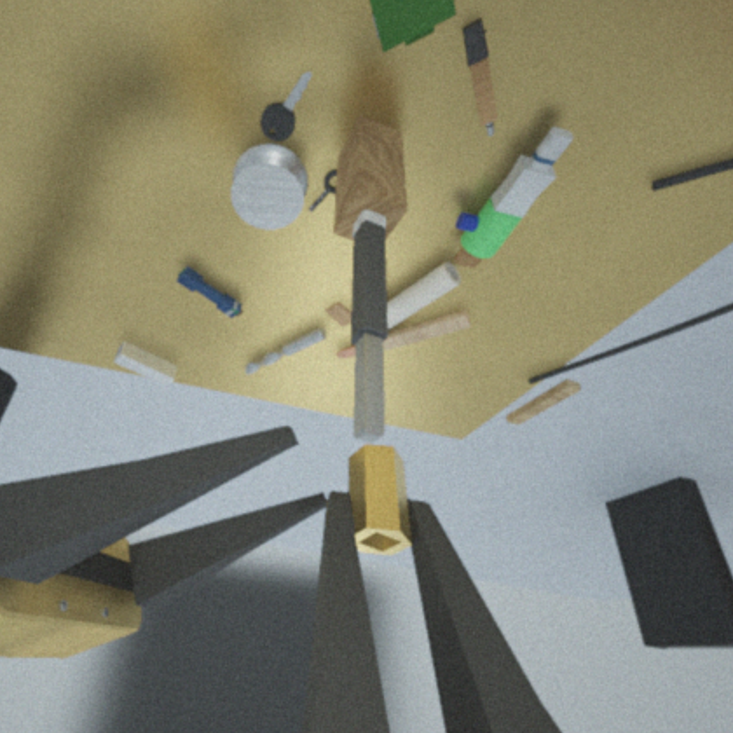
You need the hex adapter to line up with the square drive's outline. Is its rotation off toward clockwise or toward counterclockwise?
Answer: It's off toward clockwise.

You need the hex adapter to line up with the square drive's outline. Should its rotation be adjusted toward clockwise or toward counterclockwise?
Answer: It should be adjusted toward counterclockwise.

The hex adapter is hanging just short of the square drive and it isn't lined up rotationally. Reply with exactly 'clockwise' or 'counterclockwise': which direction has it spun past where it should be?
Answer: clockwise

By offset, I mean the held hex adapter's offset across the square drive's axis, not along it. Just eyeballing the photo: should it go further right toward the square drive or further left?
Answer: It should go further left.

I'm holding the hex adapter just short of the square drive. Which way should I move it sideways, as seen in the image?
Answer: Left.

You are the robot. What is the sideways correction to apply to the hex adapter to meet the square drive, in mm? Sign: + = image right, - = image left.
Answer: -3 mm

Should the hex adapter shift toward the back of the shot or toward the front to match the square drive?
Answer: Toward the back

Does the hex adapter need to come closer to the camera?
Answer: No.

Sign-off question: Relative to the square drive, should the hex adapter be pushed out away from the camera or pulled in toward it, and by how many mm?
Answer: Out away from the camera, 10 mm

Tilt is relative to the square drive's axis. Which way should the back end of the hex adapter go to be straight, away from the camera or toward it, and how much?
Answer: Away from the camera, 12 degrees.

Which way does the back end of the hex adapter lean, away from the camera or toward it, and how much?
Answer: Toward the camera, 12 degrees.

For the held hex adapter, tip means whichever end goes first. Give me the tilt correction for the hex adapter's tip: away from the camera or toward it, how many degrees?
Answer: Toward the camera, 12°
